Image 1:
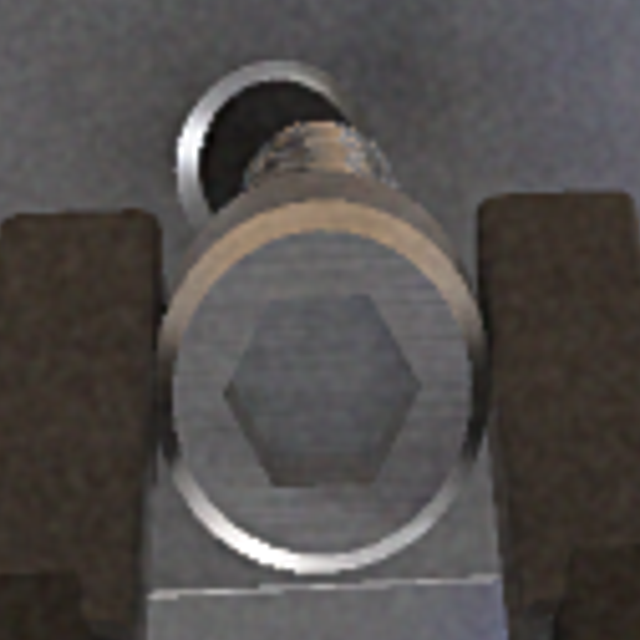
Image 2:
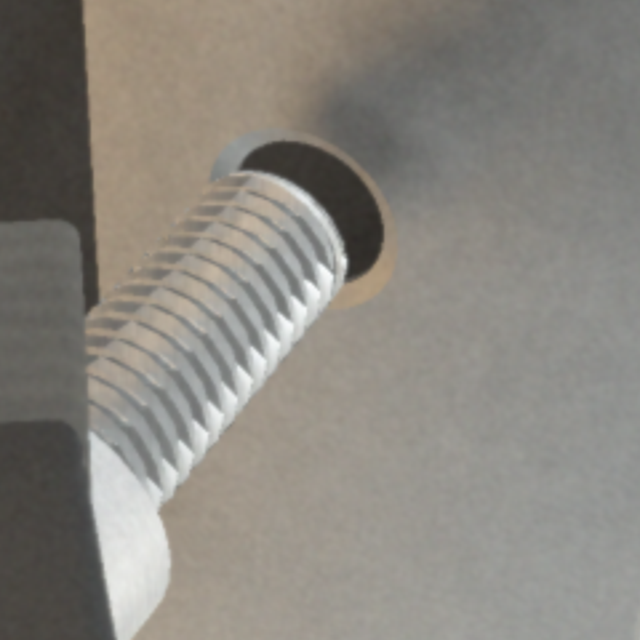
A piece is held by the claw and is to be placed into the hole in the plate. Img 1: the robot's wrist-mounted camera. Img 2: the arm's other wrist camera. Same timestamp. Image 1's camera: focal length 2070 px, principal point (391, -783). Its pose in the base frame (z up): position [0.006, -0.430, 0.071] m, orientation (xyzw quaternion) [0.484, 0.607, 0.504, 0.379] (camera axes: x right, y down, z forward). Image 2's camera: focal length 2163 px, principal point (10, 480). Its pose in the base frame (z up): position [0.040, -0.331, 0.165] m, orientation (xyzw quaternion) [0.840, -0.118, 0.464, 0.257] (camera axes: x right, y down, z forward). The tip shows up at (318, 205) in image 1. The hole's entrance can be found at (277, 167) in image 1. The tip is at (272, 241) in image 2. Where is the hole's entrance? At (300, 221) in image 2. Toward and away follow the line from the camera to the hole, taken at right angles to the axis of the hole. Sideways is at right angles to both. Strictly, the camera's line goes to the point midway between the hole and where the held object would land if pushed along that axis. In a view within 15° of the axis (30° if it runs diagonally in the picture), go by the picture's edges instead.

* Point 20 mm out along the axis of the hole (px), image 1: (273, 240)
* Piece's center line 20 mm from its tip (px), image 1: (320, 287)
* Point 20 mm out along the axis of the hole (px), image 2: (162, 380)
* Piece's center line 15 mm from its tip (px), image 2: (163, 364)
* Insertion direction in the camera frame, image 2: [0.54, -0.60, 0.59]
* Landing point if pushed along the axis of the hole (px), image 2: (316, 190)
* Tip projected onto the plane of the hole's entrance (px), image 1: (318, 181)
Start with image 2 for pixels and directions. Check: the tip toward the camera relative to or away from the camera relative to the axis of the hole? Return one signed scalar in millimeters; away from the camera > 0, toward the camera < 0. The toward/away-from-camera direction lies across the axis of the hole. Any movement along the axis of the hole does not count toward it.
-3.2
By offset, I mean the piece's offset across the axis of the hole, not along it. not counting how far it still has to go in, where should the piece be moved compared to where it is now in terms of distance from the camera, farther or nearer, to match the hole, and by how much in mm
farther, 3.2 mm
